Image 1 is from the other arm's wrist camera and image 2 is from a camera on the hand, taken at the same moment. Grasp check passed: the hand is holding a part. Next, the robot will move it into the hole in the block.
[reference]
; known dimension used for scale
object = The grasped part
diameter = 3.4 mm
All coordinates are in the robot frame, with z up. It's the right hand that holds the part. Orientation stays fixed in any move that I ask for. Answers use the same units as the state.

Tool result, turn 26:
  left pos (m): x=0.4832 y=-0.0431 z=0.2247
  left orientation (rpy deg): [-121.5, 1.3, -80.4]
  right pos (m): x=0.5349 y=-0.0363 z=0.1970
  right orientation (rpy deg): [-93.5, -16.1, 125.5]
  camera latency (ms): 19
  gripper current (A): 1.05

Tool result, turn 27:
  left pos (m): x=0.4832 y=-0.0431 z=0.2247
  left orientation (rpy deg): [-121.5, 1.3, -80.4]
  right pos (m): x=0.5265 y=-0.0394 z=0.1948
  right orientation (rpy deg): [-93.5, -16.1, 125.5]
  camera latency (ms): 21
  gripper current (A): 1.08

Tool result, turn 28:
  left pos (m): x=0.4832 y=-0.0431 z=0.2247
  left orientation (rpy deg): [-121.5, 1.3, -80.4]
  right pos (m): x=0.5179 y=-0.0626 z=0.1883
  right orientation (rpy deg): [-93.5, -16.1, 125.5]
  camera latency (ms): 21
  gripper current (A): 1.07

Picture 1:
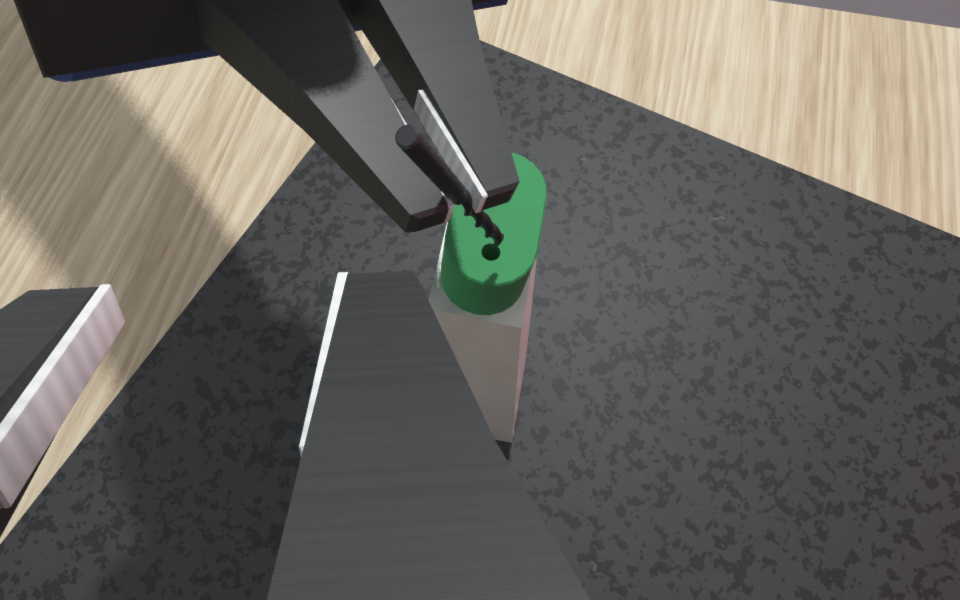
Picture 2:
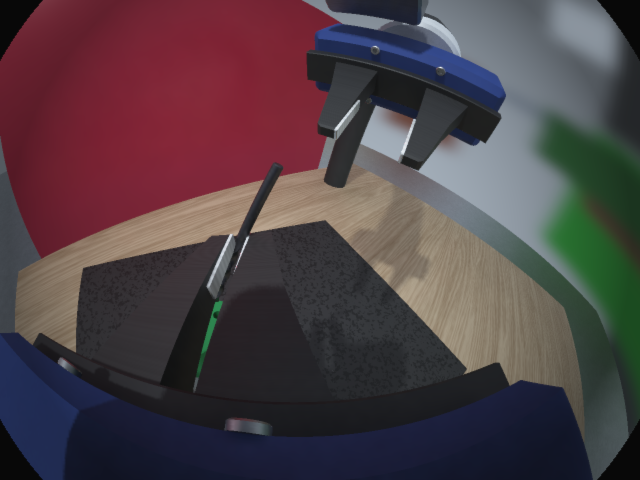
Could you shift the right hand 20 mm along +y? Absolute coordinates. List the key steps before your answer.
Now at x=0.5179 y=-0.0626 z=0.1883
Move by x=0.0000 y=0.0200 z=0.0000
x: 0.5179 + 0.0000 = 0.5179
y: -0.0626 + 0.0200 = -0.0426
z: 0.1883 + 0.0000 = 0.1883
=> x=0.5179 y=-0.0426 z=0.1883
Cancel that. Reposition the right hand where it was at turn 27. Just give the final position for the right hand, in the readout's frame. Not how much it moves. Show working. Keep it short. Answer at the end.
Now at x=0.5179 y=-0.0626 z=0.1883
Move by x=0.0086 y=0.0232 z=0.0065
x: 0.5179 + 0.0086 = 0.5265
y: -0.0626 + 0.0232 = -0.0394
z: 0.1883 + 0.0065 = 0.1948
=> x=0.5265 y=-0.0394 z=0.1948
